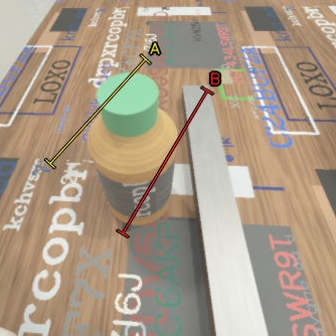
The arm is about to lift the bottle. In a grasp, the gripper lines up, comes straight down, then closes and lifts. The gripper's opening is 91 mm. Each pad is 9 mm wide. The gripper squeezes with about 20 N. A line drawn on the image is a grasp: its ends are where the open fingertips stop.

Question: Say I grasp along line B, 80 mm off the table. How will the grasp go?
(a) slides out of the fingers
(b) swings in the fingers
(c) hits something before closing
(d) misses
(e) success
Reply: d
